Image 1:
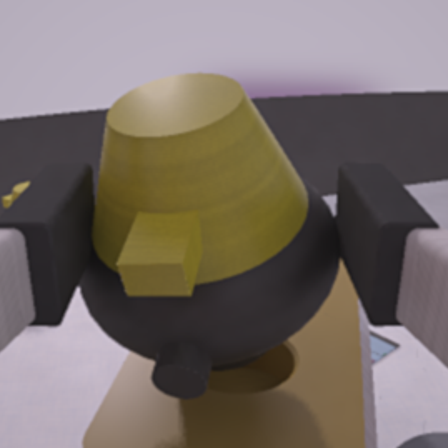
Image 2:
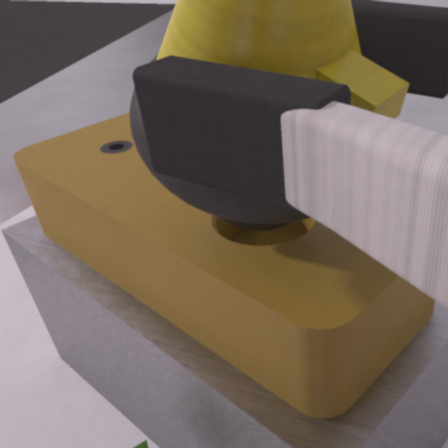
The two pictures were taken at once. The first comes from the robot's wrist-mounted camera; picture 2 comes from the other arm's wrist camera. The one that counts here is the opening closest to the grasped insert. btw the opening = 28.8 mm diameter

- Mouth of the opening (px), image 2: (265, 214)
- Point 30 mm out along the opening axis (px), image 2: (256, 113)
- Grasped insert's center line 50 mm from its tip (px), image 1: (185, 152)
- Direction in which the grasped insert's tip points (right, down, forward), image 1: [0.16, 0.79, 0.59]
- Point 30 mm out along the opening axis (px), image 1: (241, 249)
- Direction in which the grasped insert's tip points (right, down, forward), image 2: [-0.16, 0.61, 0.77]

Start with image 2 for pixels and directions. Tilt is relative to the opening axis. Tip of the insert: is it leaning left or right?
Left.

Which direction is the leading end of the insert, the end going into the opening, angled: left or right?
left

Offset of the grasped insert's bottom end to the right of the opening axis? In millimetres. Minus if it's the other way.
-2

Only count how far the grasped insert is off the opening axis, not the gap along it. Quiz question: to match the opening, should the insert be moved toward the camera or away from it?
Away from it

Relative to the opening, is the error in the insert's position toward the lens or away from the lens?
Toward the lens
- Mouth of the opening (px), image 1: (238, 357)
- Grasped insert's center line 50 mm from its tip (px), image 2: (268, 12)
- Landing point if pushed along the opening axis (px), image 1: (224, 359)
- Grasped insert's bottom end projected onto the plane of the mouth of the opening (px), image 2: (260, 221)
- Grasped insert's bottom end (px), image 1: (224, 328)

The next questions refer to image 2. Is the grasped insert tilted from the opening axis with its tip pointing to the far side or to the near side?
Far side

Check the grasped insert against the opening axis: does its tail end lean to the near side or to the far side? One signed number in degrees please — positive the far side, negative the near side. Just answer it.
-17
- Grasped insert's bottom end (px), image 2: (257, 193)

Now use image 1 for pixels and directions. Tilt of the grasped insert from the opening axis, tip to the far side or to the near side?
Far side

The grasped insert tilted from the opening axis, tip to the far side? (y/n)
Yes
